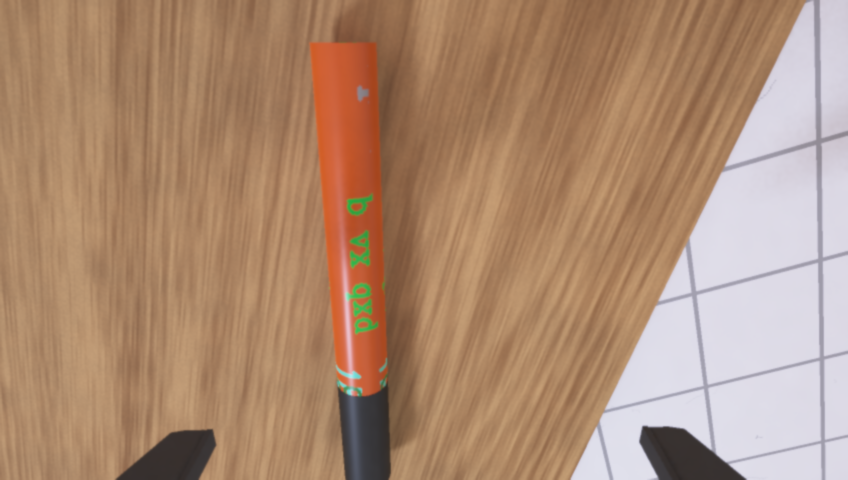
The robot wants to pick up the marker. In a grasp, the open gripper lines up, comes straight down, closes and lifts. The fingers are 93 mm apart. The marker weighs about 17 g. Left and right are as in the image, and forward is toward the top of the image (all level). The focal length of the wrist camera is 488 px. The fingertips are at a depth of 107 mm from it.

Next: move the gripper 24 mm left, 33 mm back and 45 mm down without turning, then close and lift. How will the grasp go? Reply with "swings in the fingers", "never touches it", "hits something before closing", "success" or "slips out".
success

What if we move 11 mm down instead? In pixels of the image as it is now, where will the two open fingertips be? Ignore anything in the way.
[233, 401] and [621, 398]

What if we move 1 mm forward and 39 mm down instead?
[268, 333] and [585, 331]

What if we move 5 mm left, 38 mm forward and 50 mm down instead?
[244, 202] and [572, 199]

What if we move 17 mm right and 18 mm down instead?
[309, 384] and [677, 381]

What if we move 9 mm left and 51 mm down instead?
[251, 314] and [545, 311]

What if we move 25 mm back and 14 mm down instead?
[252, 467] and [601, 464]
